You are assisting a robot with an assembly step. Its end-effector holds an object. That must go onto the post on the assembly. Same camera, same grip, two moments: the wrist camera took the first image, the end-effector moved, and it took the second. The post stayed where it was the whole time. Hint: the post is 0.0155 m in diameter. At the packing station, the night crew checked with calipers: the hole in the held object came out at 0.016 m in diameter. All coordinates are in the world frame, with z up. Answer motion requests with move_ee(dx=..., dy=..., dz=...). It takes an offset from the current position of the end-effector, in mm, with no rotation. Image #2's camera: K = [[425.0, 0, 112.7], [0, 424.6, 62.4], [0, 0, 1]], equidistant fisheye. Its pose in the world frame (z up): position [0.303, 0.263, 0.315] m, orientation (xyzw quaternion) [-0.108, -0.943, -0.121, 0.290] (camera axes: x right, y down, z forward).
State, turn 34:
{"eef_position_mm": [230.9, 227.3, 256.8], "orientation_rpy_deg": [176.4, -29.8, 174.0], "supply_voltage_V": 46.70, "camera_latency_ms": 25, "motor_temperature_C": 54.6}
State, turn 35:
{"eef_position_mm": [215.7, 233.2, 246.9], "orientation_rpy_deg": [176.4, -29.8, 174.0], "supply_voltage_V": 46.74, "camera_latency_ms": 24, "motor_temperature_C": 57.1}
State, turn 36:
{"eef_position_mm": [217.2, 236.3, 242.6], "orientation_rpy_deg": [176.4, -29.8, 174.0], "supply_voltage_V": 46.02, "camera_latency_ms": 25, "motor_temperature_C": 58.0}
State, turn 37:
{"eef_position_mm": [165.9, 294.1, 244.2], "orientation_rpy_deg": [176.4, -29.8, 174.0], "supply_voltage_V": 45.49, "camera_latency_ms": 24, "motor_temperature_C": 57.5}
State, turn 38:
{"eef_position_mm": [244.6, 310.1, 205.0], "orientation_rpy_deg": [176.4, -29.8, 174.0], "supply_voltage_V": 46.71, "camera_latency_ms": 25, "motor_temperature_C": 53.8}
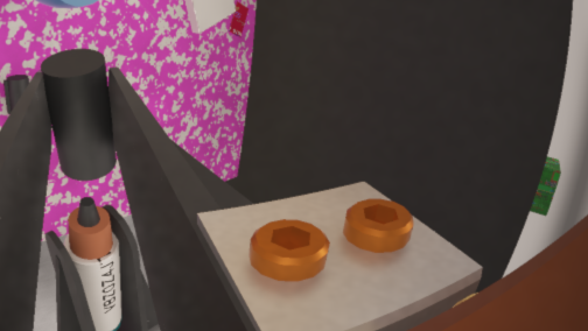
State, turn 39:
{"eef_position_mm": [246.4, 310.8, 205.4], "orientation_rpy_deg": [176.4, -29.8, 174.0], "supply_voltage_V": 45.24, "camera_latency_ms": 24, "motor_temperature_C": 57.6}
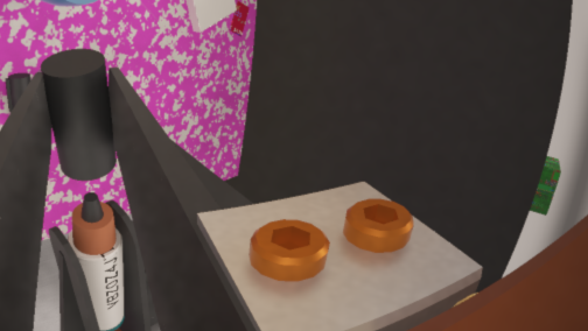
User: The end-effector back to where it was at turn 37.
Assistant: move_ee(dx=-80.5, dy=-16.7, dz=38.8)
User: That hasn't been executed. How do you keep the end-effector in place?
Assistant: move_ee(dx=0.0, dy=0.0, dz=0.0)
